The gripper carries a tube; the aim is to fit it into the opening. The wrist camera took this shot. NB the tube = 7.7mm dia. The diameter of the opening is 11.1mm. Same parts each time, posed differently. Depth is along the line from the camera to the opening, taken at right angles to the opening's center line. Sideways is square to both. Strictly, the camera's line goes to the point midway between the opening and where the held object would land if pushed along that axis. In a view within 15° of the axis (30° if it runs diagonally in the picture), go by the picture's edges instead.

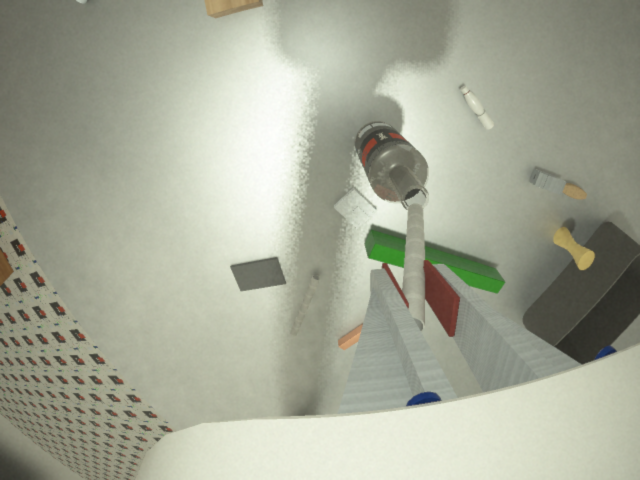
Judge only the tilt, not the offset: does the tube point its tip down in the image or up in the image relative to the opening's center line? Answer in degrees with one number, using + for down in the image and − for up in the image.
+0.1
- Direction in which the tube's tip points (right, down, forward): [0.25, -0.49, 0.84]

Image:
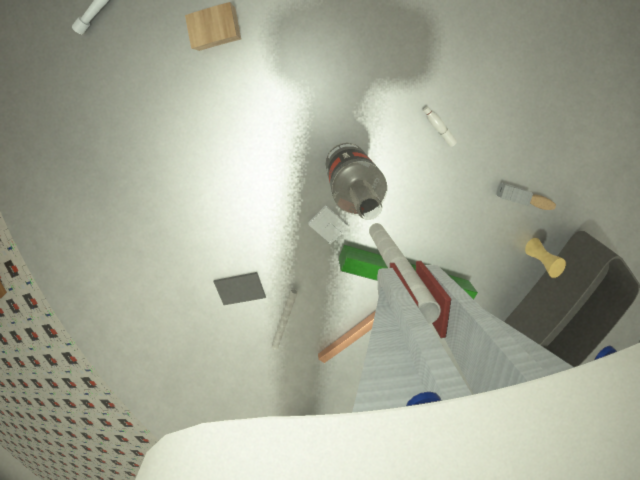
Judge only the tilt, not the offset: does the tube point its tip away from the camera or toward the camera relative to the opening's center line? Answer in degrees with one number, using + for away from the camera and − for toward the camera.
+6.9
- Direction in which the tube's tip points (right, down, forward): [-0.03, -0.31, 0.95]

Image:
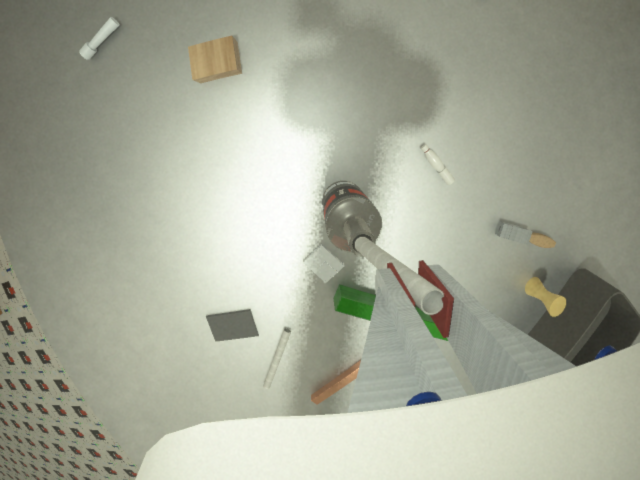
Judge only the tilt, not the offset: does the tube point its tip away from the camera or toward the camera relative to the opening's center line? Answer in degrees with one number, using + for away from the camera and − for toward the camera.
+4.2
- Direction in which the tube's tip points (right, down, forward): [-0.13, -0.19, 0.97]

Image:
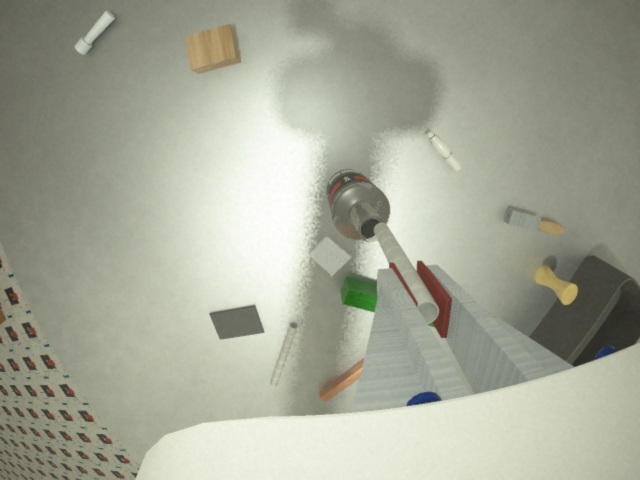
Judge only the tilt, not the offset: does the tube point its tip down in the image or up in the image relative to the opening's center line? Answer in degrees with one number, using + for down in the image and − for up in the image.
0.0
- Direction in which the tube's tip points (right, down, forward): [0.01, -0.32, 0.95]

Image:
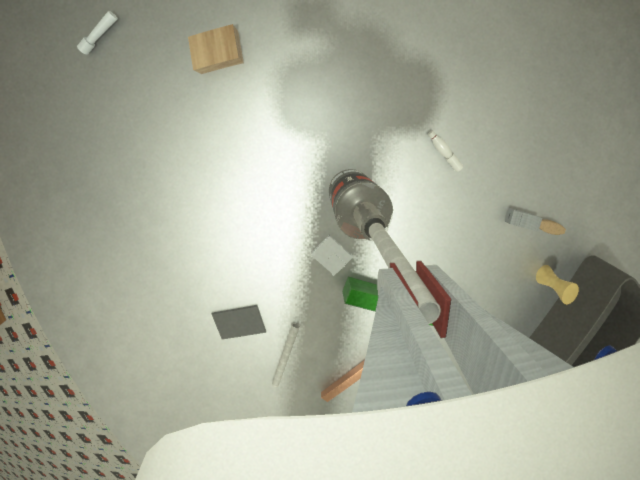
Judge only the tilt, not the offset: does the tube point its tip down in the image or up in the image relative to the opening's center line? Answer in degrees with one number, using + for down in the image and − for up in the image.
0.0
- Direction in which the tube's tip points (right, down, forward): [-0.03, -0.31, 0.95]

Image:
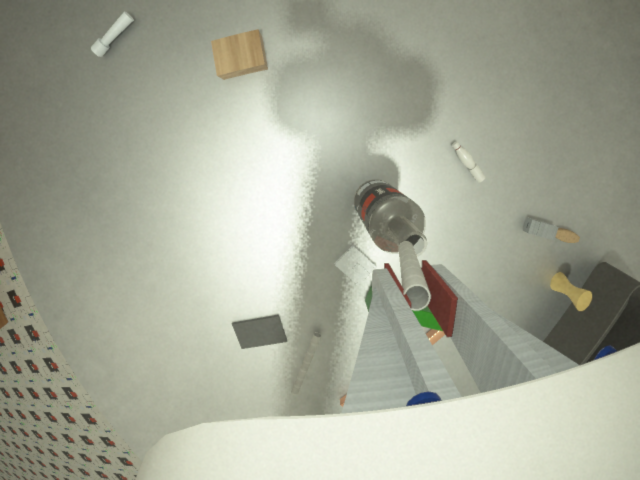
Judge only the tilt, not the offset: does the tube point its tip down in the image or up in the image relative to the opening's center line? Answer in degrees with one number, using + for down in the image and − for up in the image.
+9.6
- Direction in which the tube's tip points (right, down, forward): [0.21, -0.14, 0.97]

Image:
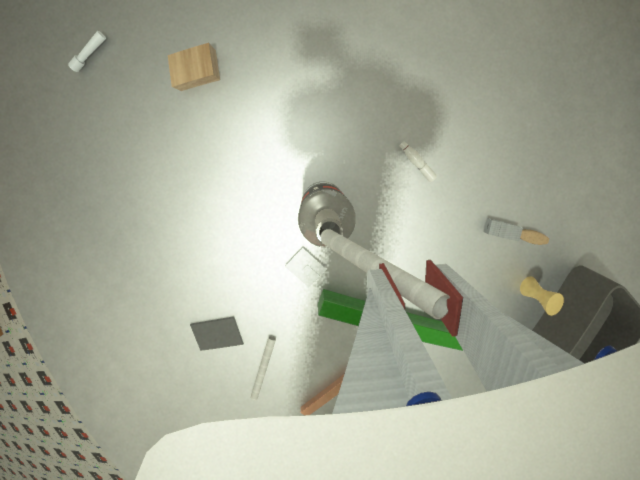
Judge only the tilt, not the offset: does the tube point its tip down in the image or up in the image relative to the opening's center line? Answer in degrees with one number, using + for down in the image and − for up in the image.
-2.0
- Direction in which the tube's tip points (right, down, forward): [-0.39, -0.26, 0.88]

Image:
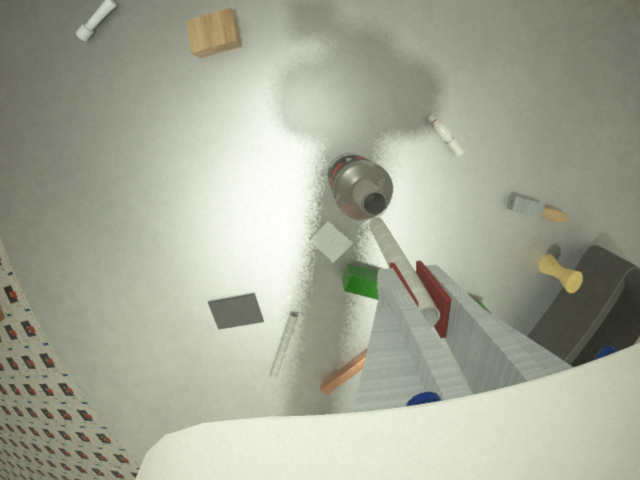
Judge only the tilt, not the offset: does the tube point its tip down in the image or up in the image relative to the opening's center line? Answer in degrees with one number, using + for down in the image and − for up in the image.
-3.5
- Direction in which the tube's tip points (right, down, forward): [-0.03, -0.37, 0.93]
